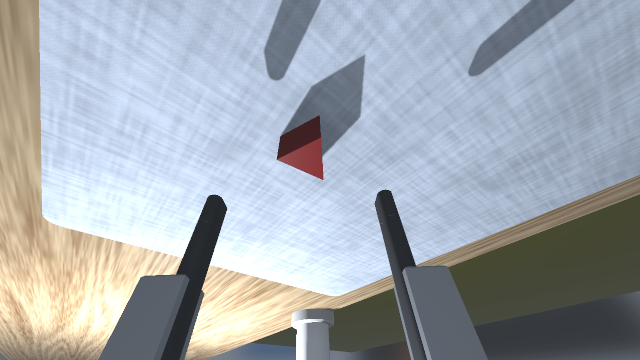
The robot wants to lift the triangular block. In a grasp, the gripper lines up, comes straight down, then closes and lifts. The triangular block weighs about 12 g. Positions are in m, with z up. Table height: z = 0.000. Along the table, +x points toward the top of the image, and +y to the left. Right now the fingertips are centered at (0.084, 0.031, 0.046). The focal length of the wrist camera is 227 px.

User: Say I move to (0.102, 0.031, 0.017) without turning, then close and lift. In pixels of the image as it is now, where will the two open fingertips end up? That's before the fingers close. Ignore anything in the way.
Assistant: (228, 149) and (371, 145)

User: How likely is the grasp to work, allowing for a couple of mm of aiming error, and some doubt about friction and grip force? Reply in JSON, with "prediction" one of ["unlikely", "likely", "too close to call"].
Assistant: {"prediction": "likely"}
